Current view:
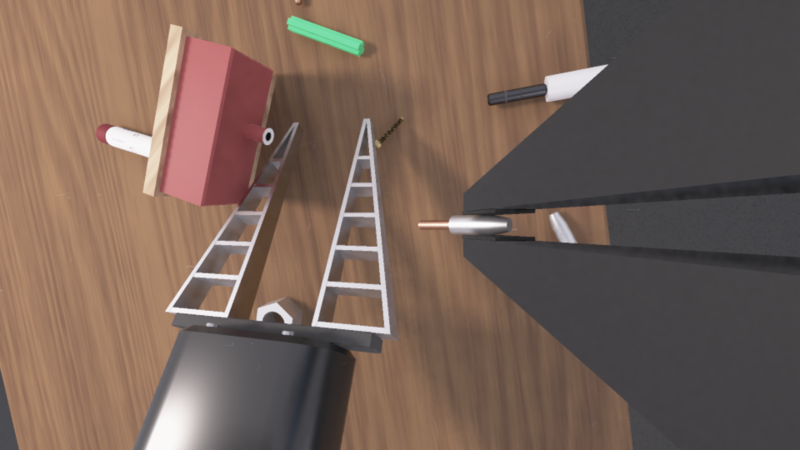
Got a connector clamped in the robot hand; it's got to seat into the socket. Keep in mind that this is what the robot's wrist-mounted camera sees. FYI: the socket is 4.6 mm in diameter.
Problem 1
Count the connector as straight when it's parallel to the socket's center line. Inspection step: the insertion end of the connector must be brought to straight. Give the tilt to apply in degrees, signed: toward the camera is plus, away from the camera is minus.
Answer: 30°
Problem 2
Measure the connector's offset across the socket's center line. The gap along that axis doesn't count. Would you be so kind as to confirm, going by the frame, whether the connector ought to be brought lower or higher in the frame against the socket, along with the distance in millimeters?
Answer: Higher, 18.3 mm
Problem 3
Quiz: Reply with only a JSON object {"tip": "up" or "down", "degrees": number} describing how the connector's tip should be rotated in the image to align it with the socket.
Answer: {"tip": "up", "degrees": 16}
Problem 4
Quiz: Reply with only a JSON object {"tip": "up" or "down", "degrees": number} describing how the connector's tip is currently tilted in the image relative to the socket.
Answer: {"tip": "down", "degrees": 16}
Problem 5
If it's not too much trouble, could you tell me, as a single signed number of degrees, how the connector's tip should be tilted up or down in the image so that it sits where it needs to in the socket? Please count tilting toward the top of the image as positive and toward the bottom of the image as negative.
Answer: +16°
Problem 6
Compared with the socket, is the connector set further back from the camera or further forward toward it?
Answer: Further forward
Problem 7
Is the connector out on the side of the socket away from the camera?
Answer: No
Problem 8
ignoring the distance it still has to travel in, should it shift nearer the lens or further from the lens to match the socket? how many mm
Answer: further from the lens, 1.3 mm
